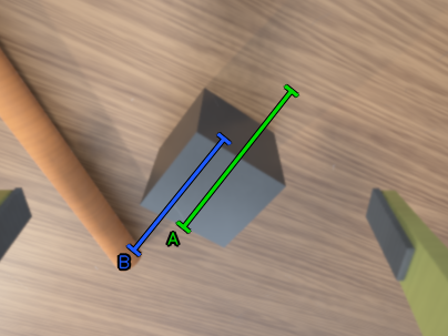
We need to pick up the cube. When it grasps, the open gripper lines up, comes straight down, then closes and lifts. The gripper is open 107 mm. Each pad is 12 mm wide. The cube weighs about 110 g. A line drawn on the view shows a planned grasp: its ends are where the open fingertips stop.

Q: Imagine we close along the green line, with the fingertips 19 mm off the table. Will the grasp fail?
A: No
